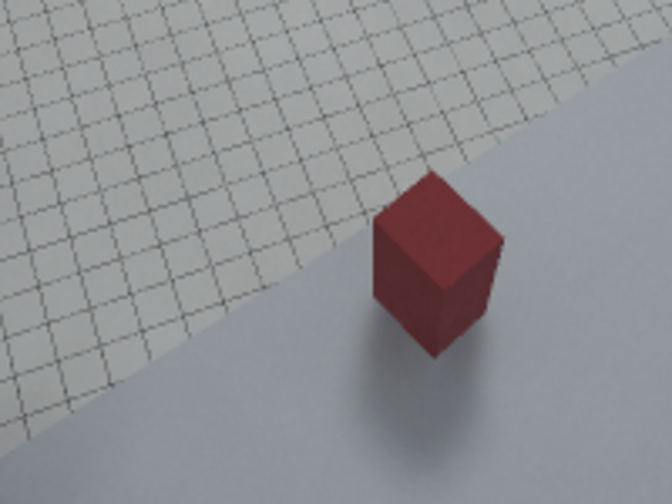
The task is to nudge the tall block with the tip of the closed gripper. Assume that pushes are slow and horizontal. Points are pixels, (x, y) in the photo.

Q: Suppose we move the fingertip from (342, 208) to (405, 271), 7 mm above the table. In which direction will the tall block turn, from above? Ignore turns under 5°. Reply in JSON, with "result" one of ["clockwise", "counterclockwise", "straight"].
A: {"result": "straight"}
